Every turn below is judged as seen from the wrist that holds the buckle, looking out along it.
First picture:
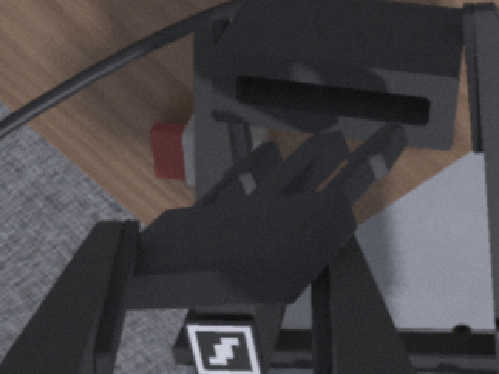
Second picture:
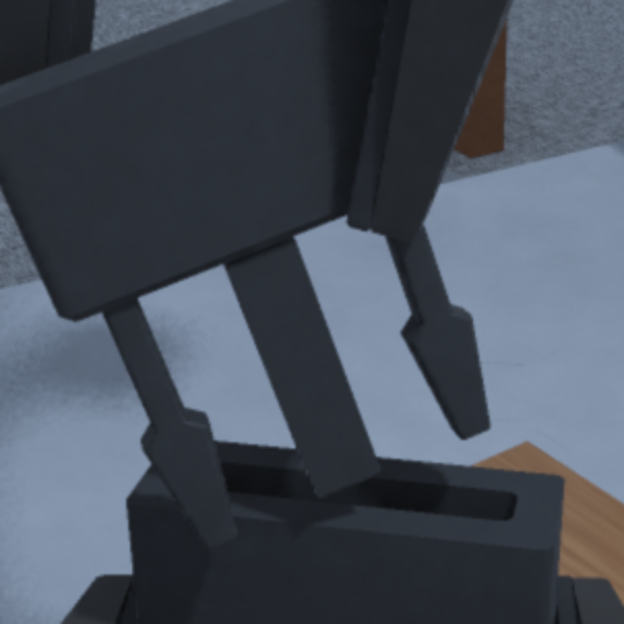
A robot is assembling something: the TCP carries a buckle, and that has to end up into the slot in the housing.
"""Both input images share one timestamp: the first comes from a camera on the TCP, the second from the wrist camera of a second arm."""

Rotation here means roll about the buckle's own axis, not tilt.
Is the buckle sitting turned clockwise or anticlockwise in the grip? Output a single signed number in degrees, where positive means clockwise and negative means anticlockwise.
-27
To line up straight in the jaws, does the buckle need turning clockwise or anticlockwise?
clockwise
